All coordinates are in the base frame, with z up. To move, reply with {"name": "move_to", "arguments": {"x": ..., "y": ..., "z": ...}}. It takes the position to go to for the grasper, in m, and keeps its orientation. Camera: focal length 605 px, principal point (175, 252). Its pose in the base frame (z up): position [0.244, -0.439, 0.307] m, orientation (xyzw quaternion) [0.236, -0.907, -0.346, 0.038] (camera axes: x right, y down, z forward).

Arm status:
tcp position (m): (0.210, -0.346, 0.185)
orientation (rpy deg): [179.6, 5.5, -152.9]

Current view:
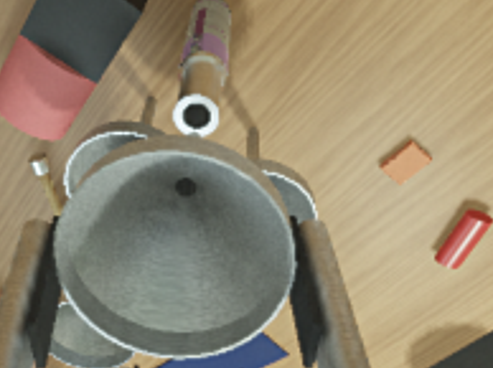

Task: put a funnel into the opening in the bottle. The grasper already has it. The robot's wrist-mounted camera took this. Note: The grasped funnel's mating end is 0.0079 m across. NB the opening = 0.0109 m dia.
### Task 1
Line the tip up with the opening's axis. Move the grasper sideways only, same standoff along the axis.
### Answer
{"name": "move_to", "arguments": {"x": 0.212, "y": -0.350, "z": 0.185}}
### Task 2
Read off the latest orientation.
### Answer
[179.6, 5.5, -152.9]
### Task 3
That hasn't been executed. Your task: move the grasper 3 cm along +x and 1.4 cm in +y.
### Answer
{"name": "move_to", "arguments": {"x": 0.240, "y": -0.332, "z": 0.185}}
